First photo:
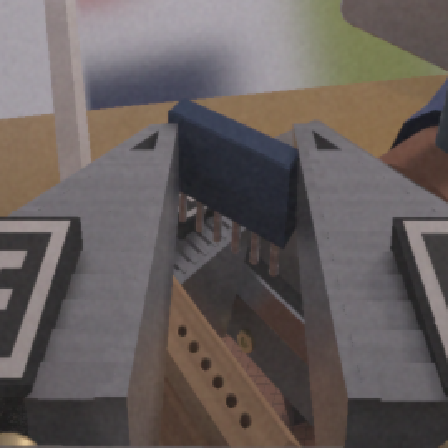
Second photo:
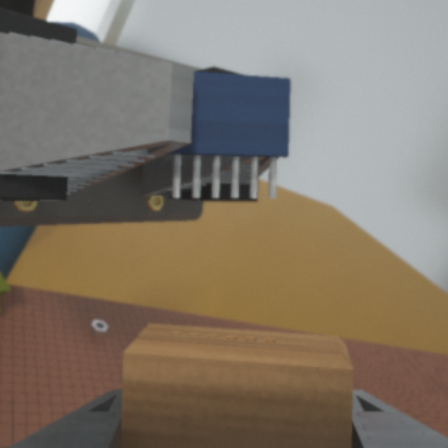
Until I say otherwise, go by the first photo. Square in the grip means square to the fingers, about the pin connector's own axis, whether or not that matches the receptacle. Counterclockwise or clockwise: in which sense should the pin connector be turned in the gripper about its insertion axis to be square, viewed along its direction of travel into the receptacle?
Counterclockwise
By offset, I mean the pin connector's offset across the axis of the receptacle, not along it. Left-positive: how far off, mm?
-1.3 mm
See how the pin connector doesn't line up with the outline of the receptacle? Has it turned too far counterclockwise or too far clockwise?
counterclockwise
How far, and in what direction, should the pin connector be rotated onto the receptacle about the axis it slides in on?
19 degrees clockwise
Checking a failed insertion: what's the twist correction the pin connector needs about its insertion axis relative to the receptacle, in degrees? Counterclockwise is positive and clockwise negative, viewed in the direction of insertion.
-19°
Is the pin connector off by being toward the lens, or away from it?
Away from the lens, 1.2 mm.
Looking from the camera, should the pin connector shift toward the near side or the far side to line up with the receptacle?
Near side
